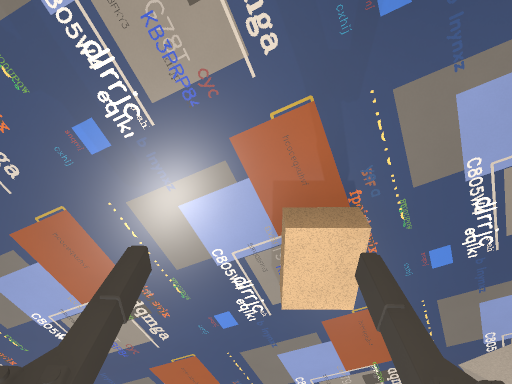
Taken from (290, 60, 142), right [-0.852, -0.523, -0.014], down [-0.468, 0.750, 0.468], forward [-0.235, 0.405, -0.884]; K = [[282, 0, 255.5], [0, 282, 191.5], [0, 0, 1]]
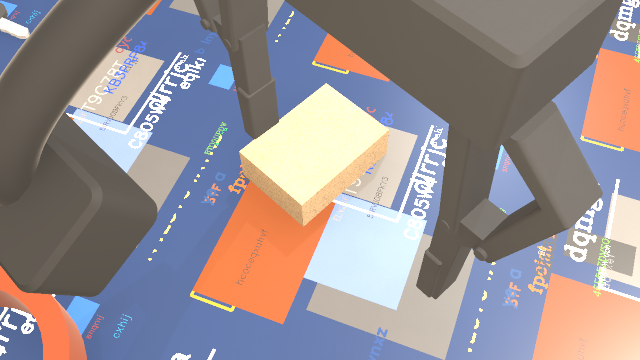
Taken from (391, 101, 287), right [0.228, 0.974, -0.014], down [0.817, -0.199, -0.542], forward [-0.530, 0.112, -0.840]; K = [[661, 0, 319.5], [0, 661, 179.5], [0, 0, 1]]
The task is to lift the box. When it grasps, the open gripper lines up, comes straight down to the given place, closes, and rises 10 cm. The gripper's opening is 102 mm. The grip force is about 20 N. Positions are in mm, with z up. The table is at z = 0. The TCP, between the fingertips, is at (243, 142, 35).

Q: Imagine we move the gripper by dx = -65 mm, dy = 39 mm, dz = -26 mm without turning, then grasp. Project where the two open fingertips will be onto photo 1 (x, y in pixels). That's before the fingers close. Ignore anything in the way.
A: (230, 309) and (379, 314)

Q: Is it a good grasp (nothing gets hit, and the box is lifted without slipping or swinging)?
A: No.

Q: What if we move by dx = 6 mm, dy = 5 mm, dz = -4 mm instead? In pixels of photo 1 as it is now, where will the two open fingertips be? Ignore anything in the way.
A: (137, 254) and (338, 260)
